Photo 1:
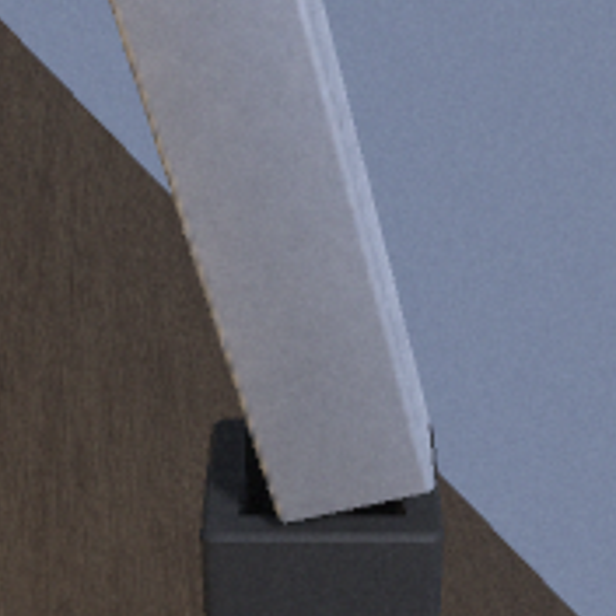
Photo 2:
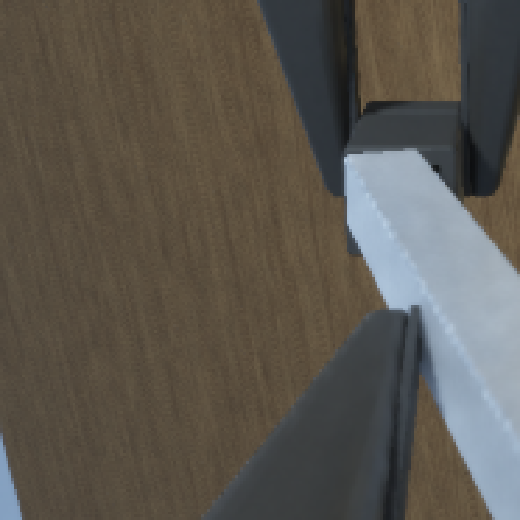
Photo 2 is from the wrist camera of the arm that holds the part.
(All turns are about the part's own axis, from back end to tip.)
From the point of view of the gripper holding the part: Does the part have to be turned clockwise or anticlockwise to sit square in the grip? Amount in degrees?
0°
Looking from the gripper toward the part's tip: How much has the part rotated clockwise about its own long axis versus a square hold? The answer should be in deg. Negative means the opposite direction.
0
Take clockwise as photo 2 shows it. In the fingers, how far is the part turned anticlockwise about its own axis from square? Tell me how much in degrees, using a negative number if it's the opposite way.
0
